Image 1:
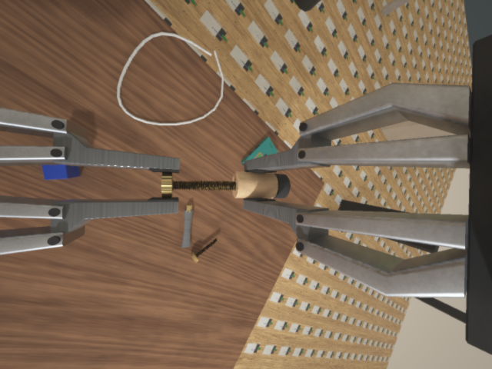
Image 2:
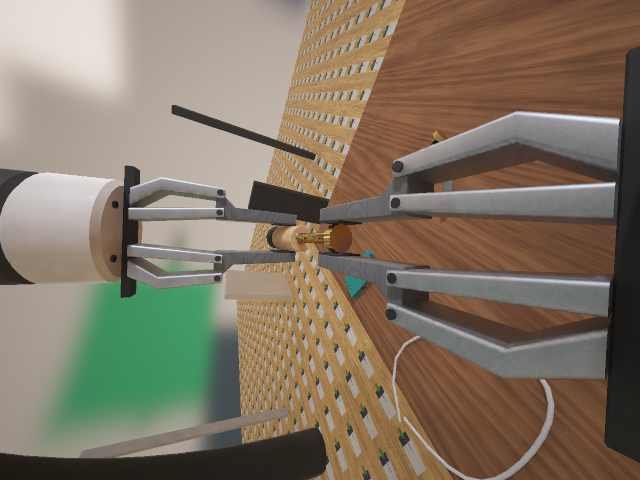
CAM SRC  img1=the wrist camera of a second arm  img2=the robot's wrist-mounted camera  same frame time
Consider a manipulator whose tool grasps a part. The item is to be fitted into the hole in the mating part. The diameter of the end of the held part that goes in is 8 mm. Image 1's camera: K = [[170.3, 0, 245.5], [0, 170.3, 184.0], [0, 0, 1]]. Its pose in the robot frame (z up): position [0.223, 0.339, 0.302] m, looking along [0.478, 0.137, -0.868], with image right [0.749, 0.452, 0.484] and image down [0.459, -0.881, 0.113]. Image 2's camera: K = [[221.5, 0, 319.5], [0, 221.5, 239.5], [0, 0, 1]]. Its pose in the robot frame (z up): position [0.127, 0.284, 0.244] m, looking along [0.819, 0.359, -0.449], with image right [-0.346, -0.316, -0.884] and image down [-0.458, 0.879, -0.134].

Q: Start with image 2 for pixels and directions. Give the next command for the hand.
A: Swing the part's rear end 3.0 degrees further from the camera, pivoting on its tip. Shift the part 0.8 mm toward the bottom of the picture and 2.9 mm further from the camera. Then slide it straight in.
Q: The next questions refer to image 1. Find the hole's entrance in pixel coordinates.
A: (235, 184)
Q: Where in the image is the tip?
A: (235, 185)
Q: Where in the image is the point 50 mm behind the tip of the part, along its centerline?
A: (168, 185)
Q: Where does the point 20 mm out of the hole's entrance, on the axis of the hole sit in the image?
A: (210, 184)
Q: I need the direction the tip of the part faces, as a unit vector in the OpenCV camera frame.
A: [0.93, 0.01, 0.36]
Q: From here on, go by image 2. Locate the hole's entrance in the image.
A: (301, 238)
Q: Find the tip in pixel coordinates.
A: (299, 237)
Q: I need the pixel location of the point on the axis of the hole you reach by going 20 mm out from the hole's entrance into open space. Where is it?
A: (316, 239)
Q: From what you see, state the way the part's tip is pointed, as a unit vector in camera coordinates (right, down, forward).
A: [-0.57, -0.01, 0.82]
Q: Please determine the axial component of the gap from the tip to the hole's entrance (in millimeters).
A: 0.3 mm
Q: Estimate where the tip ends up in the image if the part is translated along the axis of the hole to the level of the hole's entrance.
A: (299, 237)
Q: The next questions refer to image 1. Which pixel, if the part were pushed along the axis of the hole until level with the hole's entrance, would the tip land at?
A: (235, 185)
